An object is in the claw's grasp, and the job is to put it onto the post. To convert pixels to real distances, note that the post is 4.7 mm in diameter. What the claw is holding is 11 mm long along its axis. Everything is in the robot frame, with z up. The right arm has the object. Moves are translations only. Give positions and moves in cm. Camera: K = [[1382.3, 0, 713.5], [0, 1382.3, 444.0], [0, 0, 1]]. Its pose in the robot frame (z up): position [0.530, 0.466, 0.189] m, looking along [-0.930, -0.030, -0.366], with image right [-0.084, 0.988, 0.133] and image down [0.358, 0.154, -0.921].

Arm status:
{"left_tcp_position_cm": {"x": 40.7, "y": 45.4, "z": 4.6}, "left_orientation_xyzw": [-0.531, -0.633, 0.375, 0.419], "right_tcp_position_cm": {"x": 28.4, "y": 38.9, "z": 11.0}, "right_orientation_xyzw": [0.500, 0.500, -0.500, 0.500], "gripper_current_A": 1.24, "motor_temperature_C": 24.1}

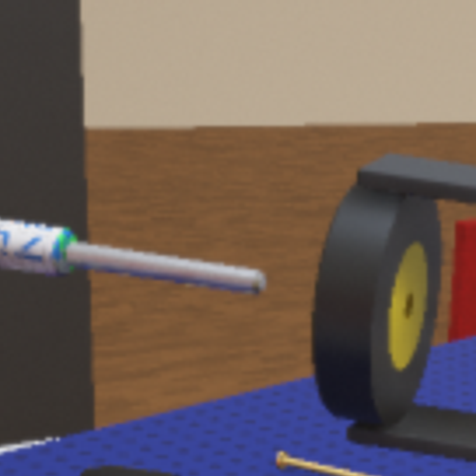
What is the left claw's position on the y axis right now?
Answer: 45.4 cm
